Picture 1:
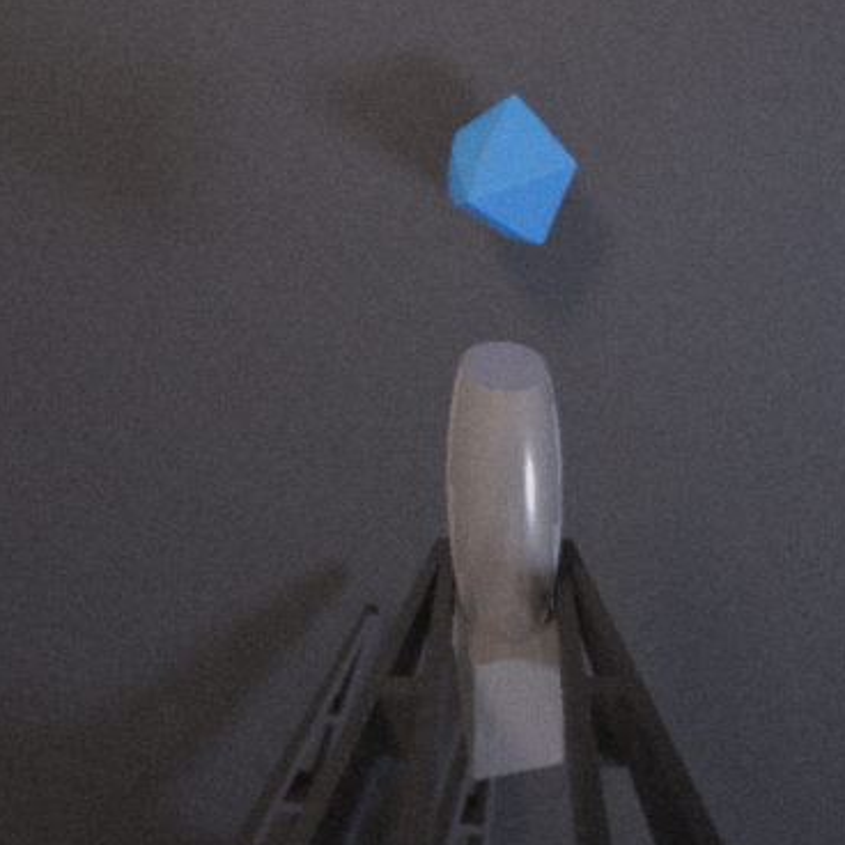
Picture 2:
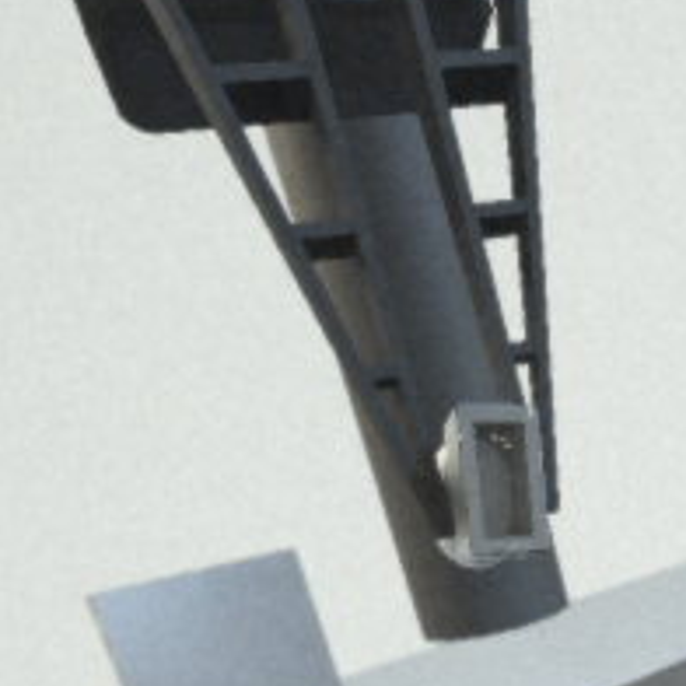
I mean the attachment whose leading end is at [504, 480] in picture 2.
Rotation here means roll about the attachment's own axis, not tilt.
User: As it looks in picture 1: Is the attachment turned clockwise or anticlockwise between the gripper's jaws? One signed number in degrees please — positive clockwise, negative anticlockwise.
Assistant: -10.6
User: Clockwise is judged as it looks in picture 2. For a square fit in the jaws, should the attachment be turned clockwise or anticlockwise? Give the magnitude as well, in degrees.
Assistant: 10.6° anticlockwise
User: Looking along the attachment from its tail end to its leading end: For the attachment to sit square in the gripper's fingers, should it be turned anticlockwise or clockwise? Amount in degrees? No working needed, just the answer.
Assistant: 10.6° clockwise
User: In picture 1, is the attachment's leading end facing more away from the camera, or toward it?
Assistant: away
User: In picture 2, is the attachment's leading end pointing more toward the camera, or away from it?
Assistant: toward
